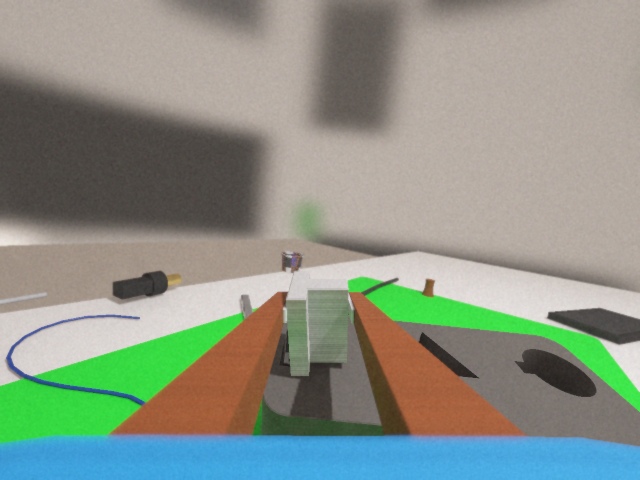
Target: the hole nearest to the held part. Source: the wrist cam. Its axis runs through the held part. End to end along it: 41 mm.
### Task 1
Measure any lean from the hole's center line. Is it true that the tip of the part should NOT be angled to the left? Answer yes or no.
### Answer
no
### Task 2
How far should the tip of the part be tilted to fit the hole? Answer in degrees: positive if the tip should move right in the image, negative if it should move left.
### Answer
-7°
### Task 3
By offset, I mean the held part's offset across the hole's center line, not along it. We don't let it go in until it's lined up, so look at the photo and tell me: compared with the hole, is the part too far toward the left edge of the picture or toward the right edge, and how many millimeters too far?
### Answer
Toward the right edge, 5 mm
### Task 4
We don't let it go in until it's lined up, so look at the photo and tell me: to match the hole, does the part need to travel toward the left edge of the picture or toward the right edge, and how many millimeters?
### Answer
Toward the left edge, 5 mm
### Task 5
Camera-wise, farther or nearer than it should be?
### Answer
Nearer
